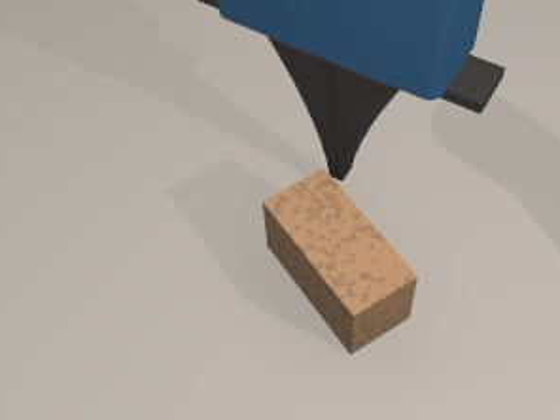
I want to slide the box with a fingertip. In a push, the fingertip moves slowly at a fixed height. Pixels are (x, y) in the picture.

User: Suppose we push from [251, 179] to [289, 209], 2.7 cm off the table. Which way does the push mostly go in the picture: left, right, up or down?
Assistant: right

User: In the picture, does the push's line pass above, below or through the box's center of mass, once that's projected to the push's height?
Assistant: Through it

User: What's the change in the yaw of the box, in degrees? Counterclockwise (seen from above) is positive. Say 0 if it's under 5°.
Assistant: 0
